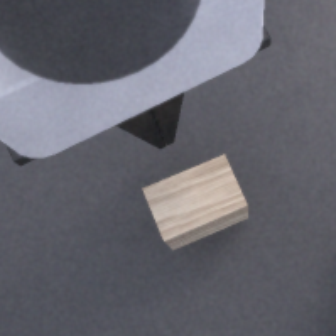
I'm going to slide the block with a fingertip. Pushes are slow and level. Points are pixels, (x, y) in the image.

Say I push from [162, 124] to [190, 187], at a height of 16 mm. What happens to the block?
It slides along with almost no turn.
